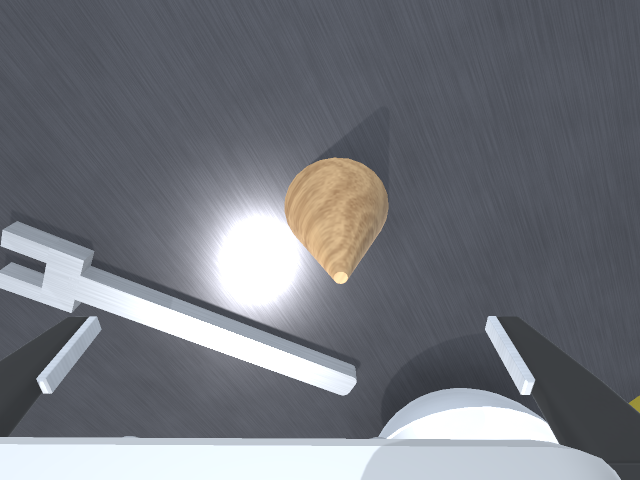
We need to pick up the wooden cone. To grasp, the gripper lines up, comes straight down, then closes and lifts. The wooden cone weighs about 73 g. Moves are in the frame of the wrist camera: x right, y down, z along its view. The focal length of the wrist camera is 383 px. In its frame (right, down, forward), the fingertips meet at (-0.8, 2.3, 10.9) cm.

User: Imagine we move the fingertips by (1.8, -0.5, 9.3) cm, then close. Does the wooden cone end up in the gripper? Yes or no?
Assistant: No

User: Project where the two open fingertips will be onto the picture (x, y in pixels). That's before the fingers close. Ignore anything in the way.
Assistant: (234, 274) and (443, 274)
